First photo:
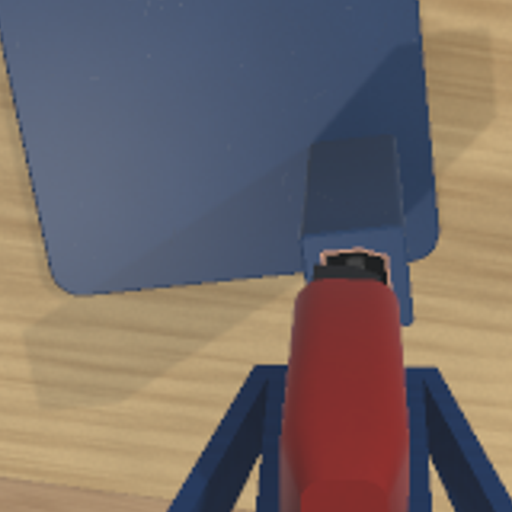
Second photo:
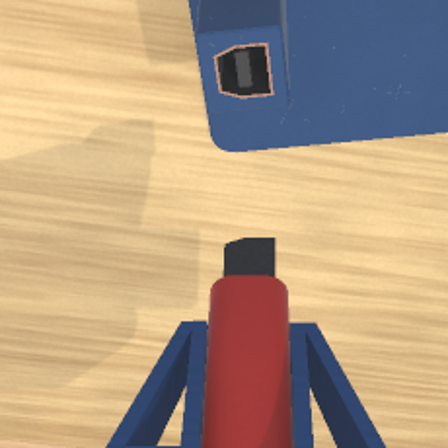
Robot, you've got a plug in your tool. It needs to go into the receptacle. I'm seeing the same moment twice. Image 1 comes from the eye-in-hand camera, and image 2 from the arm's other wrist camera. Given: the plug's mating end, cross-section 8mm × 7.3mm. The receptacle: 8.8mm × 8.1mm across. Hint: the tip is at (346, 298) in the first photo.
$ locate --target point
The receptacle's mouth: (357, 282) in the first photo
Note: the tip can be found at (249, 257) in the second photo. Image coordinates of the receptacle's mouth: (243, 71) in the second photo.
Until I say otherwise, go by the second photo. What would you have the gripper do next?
Twist the plug 7.2 degrees anticlockwise, as seen from its tail end. Move the plug 1 mm to the left and 12 mm nearer to the camera. Then slide it straight in.
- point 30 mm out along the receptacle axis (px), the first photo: (358, 378)
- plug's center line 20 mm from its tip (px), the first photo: (345, 377)
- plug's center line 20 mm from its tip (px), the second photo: (248, 353)
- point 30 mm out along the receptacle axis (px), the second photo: (240, 177)
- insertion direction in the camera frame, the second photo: [0.01, -0.67, 0.74]
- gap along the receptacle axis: 34 mm
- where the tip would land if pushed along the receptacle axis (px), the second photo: (251, 132)
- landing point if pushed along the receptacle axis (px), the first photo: (348, 200)
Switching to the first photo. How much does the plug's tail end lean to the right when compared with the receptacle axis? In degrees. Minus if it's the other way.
0.0
